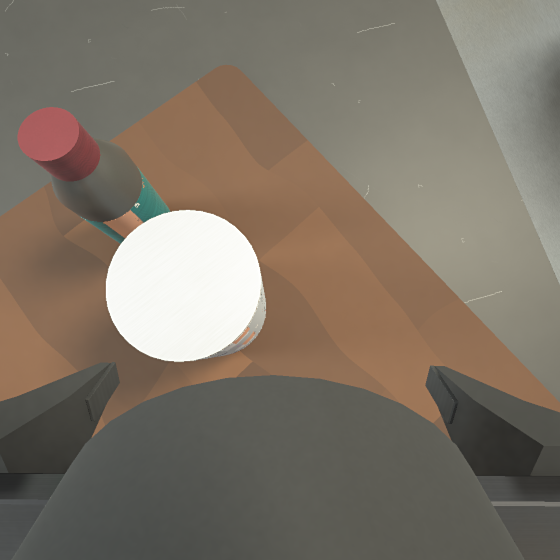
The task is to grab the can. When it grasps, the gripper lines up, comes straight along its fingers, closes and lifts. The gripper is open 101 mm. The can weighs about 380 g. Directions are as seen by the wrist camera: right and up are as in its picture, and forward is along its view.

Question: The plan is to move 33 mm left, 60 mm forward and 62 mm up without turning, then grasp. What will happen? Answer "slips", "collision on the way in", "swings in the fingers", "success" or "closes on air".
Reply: slips
